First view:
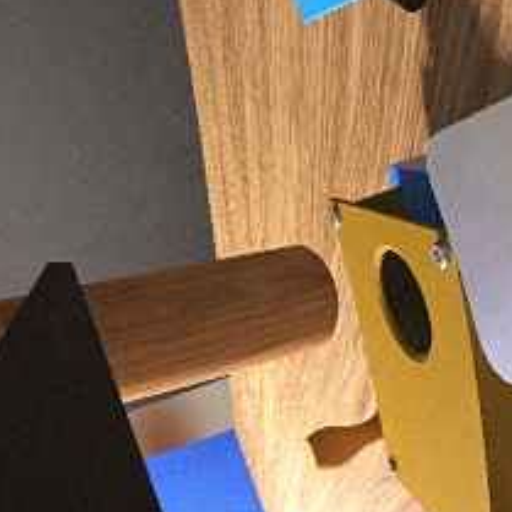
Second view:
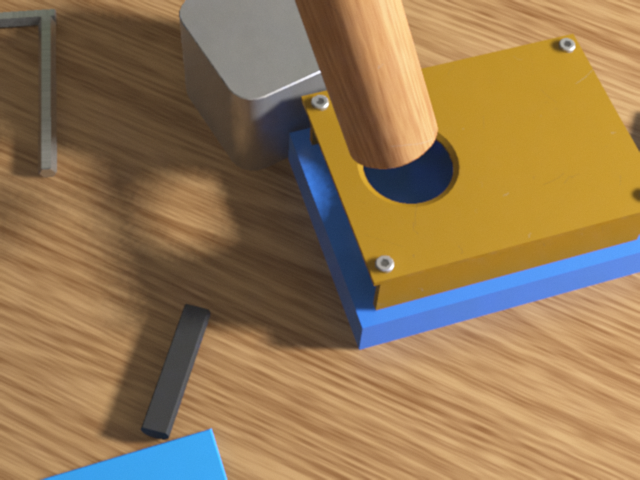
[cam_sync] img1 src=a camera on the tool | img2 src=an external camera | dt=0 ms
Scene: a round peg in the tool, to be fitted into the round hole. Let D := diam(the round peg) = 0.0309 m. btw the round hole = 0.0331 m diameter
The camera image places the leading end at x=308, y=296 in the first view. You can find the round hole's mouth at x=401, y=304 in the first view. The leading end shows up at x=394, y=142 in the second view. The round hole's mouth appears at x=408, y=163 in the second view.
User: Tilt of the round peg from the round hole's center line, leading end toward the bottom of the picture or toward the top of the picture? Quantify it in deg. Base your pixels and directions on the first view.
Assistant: 4.5° down
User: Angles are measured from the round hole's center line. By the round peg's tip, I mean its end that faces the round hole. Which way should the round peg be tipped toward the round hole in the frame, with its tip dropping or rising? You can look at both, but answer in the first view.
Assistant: rising
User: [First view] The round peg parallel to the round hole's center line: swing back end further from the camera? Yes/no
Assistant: Yes
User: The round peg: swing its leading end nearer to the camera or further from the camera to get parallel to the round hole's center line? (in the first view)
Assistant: Nearer
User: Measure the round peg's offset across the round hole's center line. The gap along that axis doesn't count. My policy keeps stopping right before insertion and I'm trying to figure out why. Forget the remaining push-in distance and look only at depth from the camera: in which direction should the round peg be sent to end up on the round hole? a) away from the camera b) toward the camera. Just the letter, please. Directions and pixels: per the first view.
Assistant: b
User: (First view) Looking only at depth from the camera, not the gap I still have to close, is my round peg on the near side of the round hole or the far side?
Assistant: It's on the far side.
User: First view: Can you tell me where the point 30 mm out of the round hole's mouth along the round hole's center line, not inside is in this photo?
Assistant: x=311, y=339
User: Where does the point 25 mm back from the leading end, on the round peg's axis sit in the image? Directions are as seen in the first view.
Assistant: x=239, y=312
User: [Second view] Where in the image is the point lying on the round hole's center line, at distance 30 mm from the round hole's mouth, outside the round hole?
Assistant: x=417, y=113
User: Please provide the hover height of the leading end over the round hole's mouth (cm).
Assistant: 2.6
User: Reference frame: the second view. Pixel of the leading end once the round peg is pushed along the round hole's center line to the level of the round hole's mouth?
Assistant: x=387, y=184
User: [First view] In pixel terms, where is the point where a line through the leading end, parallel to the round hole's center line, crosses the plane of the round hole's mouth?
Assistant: x=385, y=267
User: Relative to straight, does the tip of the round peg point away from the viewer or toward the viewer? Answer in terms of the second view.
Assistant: toward
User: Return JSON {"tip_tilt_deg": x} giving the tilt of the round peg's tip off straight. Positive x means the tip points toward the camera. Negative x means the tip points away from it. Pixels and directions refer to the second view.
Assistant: {"tip_tilt_deg": 13.5}
